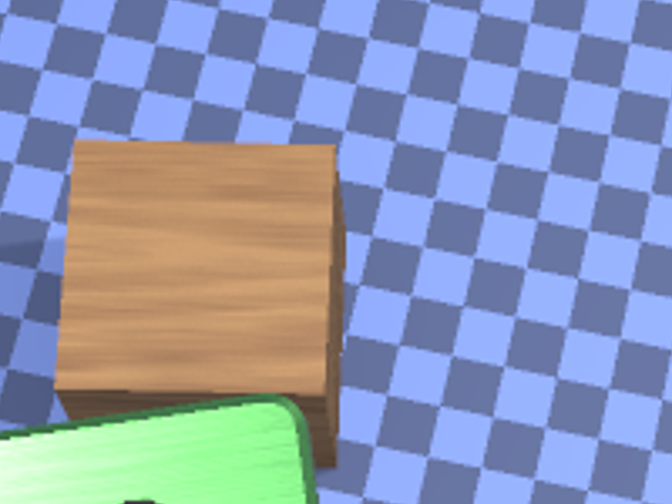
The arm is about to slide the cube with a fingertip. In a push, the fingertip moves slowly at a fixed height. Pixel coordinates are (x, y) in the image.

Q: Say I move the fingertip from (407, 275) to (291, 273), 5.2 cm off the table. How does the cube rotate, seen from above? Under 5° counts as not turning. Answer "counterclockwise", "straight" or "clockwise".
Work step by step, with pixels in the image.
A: In the image, it goes mostly left.
The center of mass is at (209, 308). Projected to the push's height, it's at (200, 275).
The push's line passes through the center of mass.
Pushing left, through the center of mass, slides it with almost no turn.
Answer: straight
